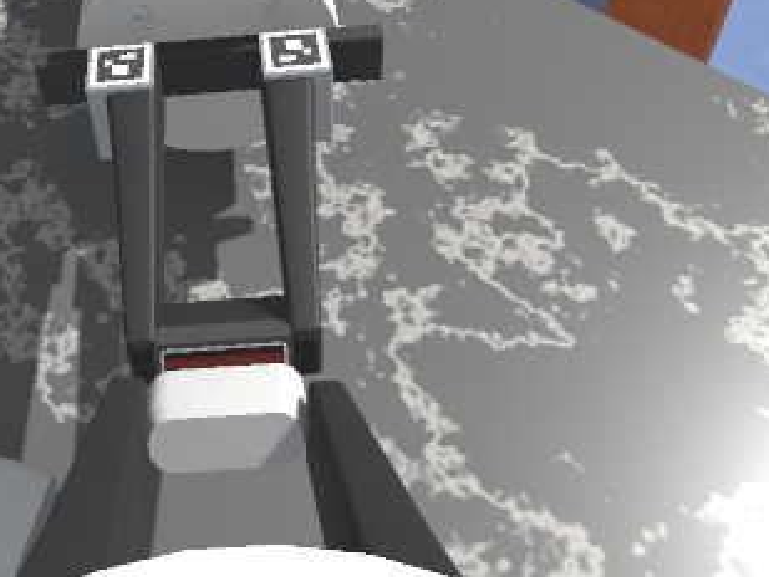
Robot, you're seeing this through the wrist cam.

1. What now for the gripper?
It's lined up and straight, so push it straight in.
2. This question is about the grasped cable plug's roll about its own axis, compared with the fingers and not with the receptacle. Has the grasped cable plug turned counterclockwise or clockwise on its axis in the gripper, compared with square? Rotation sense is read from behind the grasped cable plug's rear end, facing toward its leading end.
counterclockwise
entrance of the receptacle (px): (224, 368)
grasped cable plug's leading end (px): (225, 373)
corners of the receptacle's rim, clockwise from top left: (163, 353), (283, 344), (286, 383), (166, 391)
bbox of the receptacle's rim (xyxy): [163, 344, 286, 391]
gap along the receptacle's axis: 2 mm
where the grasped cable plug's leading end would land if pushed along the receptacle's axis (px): (225, 368)
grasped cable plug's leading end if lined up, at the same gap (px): (224, 372)
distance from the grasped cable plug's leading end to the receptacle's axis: 0 mm
